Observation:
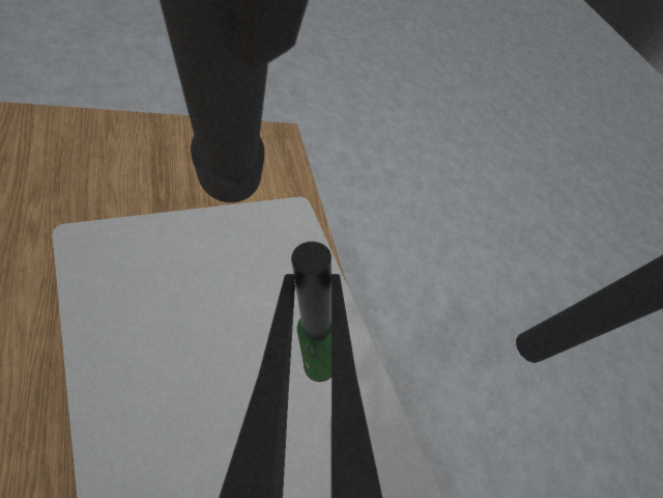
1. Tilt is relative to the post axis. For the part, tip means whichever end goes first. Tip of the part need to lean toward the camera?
Yes
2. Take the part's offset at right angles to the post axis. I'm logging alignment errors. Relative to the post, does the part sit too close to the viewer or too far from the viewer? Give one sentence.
It sits too far from the viewer.
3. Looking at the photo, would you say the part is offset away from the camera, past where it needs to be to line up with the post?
Yes
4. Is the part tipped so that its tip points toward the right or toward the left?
Its tip points toward the left.
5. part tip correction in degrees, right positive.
7
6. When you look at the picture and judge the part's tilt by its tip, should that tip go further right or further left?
The tip should go further right.
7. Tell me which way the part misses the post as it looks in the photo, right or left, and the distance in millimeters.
Left, 20 millimeters
